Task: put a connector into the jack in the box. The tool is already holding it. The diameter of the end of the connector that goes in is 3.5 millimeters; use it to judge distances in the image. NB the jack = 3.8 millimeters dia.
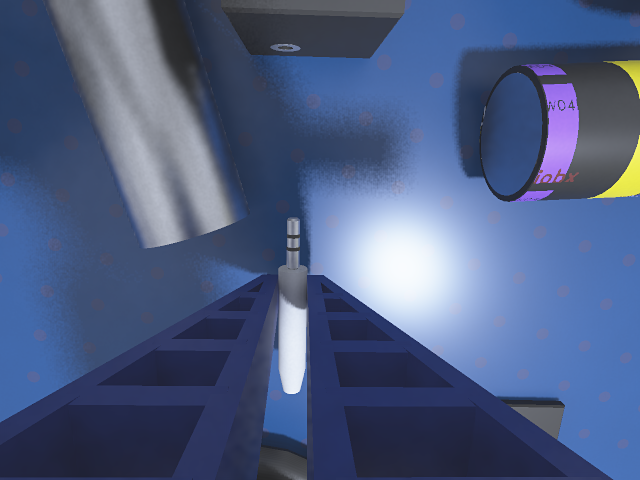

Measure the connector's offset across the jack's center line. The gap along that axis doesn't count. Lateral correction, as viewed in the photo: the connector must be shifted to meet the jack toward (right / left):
Left
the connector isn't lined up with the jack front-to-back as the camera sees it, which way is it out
forward, toward the camera
